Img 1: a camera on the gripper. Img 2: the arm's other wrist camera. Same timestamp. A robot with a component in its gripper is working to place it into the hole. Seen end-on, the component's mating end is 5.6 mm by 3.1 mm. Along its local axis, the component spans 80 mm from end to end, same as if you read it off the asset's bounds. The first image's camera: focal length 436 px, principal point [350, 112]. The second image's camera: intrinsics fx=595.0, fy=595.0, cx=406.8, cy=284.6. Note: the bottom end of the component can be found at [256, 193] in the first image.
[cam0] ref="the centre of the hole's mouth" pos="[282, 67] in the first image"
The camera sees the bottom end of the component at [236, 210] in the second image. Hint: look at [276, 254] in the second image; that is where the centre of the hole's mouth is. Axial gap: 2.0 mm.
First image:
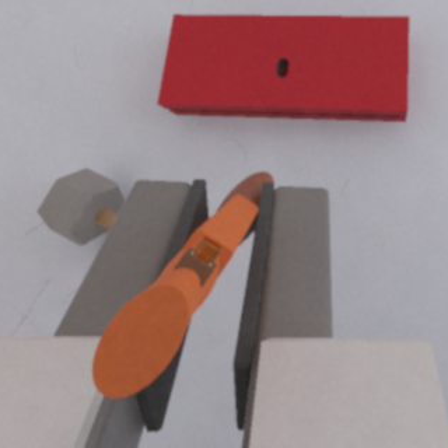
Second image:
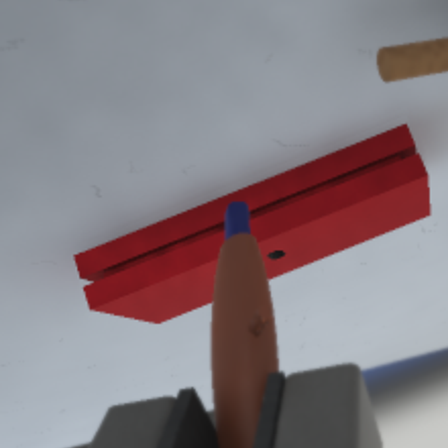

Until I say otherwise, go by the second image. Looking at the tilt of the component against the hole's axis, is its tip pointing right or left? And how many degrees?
Right, 14°

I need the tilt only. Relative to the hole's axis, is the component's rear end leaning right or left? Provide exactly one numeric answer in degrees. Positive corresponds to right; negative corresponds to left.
-14
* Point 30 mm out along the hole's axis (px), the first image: [250, 14]
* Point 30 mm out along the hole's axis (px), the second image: [326, 390]
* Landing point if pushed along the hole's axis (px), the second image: [232, 198]
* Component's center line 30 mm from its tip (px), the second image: [246, 408]
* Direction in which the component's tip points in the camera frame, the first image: [-0.11, 0.06, 0.99]
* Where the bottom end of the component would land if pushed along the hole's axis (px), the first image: [258, 194]

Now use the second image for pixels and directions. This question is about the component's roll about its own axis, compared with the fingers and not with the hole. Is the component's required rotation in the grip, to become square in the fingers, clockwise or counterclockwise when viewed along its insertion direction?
Counterclockwise
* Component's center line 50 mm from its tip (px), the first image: [219, 240]

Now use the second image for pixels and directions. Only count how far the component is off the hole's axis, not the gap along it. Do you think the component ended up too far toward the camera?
Yes

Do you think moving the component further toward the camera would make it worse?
Yes

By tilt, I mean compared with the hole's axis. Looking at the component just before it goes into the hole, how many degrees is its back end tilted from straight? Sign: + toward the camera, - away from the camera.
+10°

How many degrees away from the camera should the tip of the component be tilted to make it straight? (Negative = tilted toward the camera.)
-10°

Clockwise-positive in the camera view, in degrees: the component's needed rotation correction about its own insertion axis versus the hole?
-31°

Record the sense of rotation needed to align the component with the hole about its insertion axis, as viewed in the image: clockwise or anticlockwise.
anticlockwise
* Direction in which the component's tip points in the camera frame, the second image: [-0.15, -0.91, 0.37]
